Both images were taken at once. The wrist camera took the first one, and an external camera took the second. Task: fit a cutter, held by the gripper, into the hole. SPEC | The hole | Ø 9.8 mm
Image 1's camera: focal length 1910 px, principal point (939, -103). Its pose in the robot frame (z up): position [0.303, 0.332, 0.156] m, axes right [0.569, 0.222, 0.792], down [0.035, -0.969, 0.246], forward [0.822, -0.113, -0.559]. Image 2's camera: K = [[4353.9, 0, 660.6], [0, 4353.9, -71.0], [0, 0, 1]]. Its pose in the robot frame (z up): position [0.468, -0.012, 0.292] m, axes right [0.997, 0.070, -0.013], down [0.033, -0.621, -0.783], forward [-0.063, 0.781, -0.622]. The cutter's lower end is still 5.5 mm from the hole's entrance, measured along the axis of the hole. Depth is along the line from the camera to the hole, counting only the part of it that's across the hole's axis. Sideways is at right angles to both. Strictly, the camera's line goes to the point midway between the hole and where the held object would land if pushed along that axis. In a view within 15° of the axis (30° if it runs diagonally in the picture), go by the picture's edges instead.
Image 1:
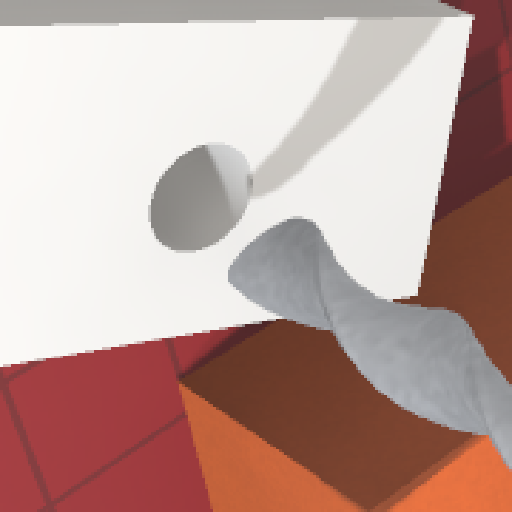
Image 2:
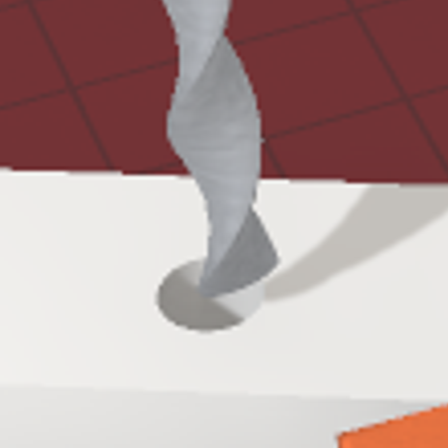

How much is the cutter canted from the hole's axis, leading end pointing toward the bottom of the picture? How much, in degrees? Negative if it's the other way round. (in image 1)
-2.2
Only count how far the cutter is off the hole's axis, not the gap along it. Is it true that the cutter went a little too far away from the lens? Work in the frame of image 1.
Yes
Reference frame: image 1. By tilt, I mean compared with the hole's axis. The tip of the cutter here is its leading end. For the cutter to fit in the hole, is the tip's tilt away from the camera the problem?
Yes
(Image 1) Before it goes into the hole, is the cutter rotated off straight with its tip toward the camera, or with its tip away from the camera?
It's rotated with its tip away from the camera.
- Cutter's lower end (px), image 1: (267, 250)
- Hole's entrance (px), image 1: (202, 197)
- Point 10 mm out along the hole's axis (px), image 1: (271, 238)
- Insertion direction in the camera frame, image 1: [-0.79, -0.25, 0.56]
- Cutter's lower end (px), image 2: (238, 275)
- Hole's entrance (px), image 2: (210, 293)
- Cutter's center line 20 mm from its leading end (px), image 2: (210, 108)
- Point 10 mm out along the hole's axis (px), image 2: (202, 212)
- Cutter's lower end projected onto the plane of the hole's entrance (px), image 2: (242, 319)
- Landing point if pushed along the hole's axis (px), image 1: (230, 228)
